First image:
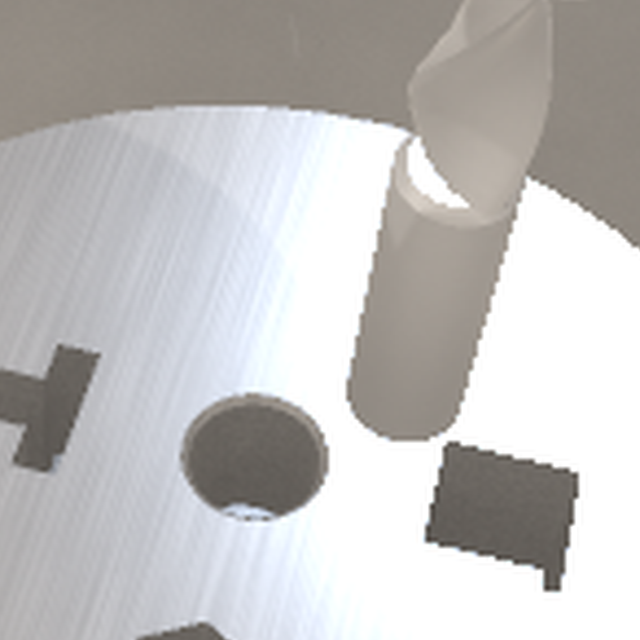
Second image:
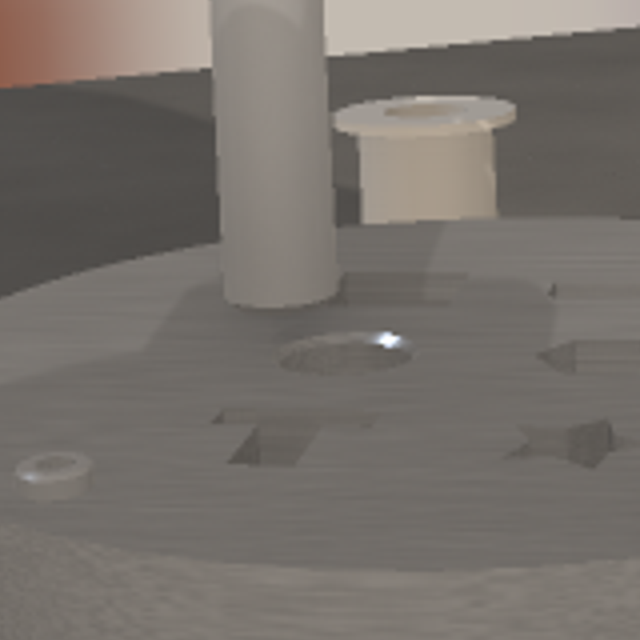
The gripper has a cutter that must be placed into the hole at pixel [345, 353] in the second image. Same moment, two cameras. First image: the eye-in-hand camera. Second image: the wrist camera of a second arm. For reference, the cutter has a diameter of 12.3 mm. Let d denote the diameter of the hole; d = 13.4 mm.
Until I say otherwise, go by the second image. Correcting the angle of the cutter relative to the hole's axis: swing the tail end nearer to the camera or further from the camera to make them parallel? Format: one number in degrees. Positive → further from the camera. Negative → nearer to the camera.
0
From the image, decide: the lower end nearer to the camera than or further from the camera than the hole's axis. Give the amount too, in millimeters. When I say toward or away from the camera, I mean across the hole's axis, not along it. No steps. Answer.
15 mm further
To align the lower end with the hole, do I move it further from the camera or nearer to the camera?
nearer
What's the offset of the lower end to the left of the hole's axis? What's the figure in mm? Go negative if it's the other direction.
6
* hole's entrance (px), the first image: [255, 455]
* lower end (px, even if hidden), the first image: [403, 399]
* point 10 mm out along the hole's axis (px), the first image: [264, 400]
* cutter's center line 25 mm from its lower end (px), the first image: [439, 253]
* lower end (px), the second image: [281, 304]
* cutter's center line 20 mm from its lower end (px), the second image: [272, 118]
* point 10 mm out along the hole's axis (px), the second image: [340, 253]
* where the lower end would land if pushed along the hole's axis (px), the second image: [282, 317]
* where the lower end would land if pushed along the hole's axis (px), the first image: [401, 407]
